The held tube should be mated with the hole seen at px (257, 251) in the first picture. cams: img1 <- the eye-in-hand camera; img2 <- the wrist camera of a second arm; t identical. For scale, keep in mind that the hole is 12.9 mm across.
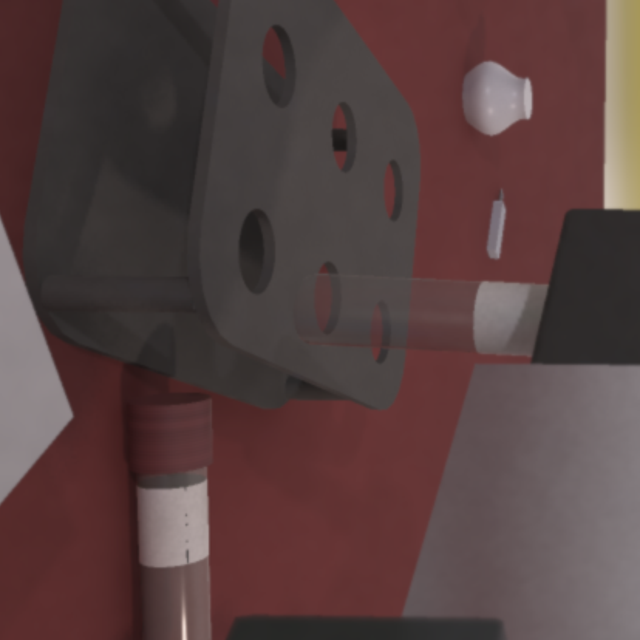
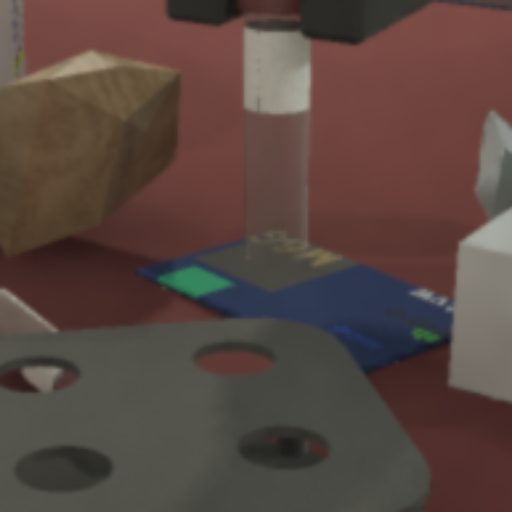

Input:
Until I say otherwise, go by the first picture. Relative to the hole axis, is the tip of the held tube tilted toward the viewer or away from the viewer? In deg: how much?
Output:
0 degrees
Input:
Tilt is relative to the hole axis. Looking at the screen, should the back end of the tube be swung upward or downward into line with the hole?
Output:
upward
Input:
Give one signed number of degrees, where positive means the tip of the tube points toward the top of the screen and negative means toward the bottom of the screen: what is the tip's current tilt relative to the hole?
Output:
2
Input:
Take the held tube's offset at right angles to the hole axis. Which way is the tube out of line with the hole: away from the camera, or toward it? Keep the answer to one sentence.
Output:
It is out of line toward the camera.
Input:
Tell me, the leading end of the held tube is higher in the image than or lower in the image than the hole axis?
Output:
lower
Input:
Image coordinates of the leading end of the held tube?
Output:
(306, 308)
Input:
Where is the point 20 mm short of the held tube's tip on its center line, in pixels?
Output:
(448, 315)
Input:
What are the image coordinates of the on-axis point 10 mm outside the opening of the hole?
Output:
(323, 252)
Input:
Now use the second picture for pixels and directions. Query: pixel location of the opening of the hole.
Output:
(234, 358)
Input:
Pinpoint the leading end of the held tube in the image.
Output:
(275, 258)
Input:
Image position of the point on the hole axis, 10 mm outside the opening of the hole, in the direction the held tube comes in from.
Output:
(235, 297)
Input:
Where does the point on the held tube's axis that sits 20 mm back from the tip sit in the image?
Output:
(276, 135)
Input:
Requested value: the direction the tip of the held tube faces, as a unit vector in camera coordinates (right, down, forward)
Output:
[-0.02, 0.94, 0.33]
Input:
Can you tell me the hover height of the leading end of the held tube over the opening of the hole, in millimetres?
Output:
11.8 mm
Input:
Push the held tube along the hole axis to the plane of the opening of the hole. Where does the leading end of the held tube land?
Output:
(273, 326)
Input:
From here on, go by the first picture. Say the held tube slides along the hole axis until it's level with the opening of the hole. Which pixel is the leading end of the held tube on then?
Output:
(223, 307)
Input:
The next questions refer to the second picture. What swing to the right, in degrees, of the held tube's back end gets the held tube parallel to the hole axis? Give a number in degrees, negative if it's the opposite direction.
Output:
1
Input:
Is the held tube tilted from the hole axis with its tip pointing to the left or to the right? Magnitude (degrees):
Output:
right, 1 degree
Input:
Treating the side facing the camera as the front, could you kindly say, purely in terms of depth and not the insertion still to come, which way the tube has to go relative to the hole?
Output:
Toward the front
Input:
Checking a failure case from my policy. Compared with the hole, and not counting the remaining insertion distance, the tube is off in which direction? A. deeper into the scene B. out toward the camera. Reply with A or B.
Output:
A
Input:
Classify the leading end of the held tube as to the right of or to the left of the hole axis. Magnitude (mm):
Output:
right, 5.9 mm
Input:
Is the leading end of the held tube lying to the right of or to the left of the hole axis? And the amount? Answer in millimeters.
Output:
right, 5.9 mm
